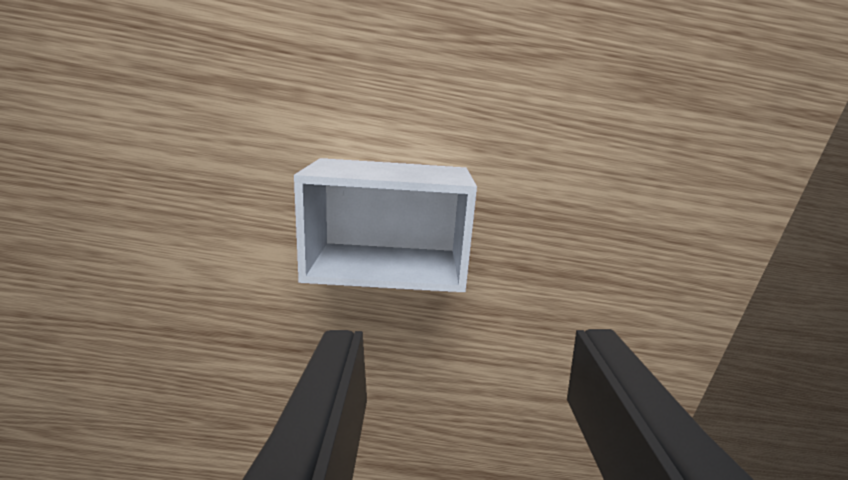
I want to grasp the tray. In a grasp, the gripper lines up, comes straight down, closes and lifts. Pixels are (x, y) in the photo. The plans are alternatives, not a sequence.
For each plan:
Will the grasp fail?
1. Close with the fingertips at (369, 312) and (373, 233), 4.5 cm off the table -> No.
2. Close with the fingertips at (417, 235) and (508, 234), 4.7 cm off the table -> No.
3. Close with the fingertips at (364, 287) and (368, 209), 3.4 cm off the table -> No.
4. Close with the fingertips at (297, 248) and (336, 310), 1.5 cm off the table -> Yes.
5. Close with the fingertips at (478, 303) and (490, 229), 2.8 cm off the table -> Yes.
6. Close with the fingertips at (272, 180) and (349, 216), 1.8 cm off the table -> No.
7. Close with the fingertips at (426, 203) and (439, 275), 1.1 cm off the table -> No.
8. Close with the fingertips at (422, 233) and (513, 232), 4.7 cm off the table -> No.
